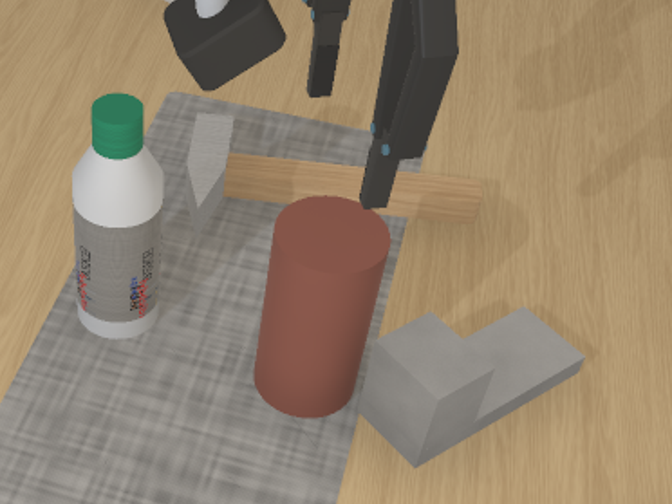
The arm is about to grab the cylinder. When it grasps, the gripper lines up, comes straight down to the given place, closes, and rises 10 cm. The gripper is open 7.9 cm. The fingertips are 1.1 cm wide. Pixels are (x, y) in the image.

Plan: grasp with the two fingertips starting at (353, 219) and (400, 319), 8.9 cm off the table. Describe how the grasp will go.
A finger catches its edge, and pushes it aside.
